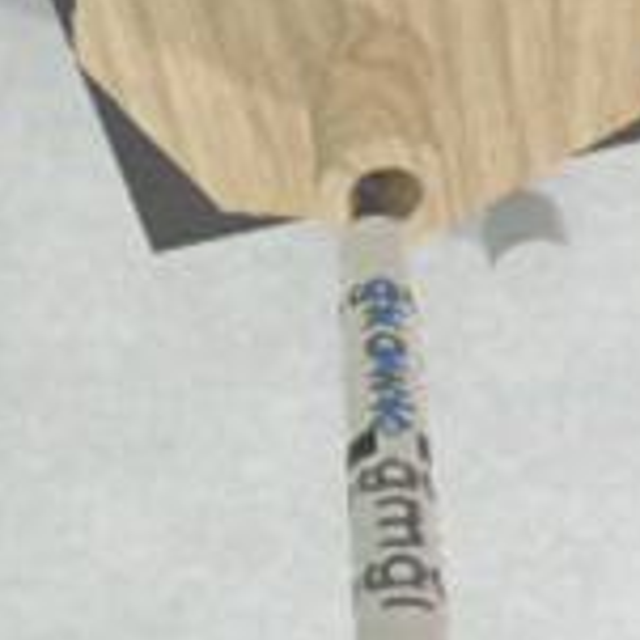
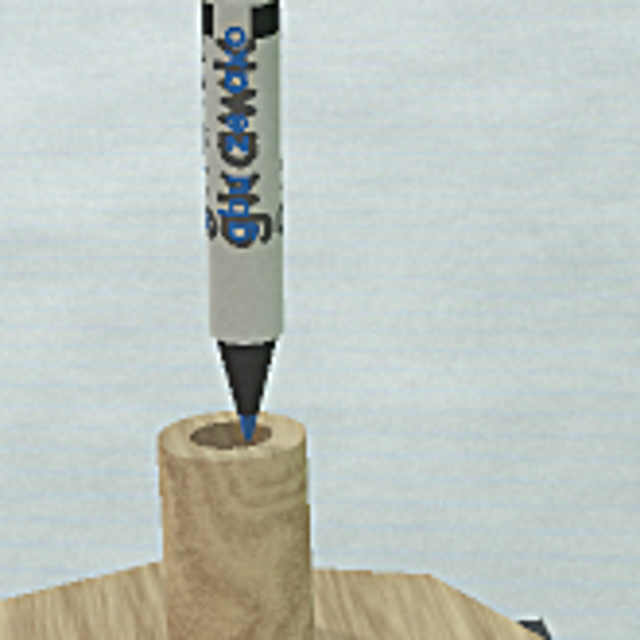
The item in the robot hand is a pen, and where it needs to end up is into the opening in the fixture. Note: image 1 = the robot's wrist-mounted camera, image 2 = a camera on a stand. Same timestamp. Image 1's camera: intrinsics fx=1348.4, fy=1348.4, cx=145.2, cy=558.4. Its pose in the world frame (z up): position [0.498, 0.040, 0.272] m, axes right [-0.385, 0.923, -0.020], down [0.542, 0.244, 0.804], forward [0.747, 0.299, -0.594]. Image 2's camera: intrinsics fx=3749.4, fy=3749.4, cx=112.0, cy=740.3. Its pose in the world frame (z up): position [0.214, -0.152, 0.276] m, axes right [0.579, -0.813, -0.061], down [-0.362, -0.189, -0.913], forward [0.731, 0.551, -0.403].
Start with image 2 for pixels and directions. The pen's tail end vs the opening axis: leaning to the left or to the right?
Right
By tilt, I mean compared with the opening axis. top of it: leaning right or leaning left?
right
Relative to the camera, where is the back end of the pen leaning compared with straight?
Toward the camera
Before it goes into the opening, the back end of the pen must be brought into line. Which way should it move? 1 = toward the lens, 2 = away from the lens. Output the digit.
2
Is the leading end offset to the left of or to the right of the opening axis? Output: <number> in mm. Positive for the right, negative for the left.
2
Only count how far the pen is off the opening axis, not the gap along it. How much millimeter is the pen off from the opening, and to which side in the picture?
2 mm to the right
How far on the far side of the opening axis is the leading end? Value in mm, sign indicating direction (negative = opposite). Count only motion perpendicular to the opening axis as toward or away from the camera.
-4
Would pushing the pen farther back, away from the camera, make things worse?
No
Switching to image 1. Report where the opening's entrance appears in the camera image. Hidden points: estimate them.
x=385, y=197
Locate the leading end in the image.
x=367, y=182
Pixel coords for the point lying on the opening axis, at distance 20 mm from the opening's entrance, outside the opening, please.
x=397, y=291
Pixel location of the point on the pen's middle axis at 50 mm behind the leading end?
x=385, y=420
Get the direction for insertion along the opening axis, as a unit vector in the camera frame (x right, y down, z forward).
[0.02, -0.80, 0.59]
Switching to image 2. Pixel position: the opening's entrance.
x=231, y=435
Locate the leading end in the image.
x=248, y=438
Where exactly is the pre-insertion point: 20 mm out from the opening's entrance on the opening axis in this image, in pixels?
x=223, y=290
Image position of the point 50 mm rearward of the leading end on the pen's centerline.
x=241, y=74
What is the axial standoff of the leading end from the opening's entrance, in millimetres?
1 mm
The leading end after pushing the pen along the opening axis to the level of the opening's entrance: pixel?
x=248, y=444
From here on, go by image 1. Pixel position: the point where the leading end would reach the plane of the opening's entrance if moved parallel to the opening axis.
x=367, y=178
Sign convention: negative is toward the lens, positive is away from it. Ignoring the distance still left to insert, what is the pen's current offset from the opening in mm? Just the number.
-4
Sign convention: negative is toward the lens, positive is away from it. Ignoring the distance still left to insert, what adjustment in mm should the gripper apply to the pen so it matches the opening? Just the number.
4
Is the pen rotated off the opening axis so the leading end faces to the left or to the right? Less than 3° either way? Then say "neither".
neither
